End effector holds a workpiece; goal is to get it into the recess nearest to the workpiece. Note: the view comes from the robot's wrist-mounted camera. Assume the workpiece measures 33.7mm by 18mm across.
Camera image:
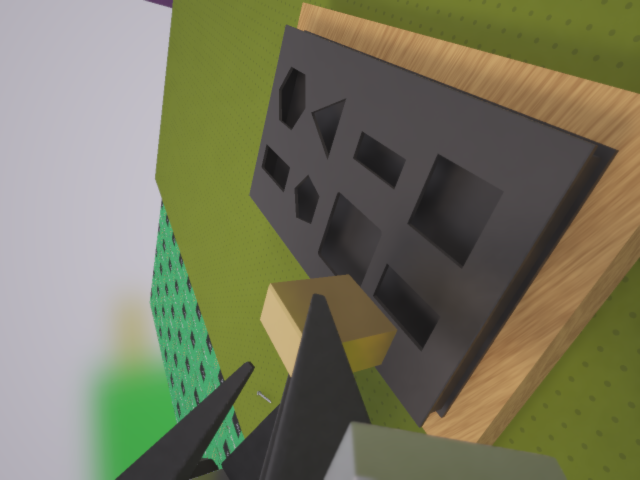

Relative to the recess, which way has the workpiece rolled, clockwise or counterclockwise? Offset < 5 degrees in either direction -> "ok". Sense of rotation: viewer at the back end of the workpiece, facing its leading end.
ok
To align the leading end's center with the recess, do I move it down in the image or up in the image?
Up
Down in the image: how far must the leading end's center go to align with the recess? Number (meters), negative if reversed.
-0.0017
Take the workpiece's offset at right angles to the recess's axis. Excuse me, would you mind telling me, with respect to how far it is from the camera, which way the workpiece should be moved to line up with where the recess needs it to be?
Nearer the camera
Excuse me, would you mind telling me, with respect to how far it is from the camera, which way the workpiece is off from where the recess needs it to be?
Too far from the camera
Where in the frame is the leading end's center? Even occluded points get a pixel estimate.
[366, 316]
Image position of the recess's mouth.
[403, 305]
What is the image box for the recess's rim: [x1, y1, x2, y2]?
[372, 263, 440, 351]
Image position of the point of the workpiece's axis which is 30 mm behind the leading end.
[302, 329]
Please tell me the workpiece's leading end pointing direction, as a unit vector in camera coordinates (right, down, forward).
[0.83, -0.02, 0.56]
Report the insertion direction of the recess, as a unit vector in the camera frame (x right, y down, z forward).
[0.83, -0.02, 0.56]
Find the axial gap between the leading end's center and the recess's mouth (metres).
0.0174 m
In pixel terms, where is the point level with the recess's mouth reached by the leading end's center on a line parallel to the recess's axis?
[397, 310]
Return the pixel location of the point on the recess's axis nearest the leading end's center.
[371, 311]
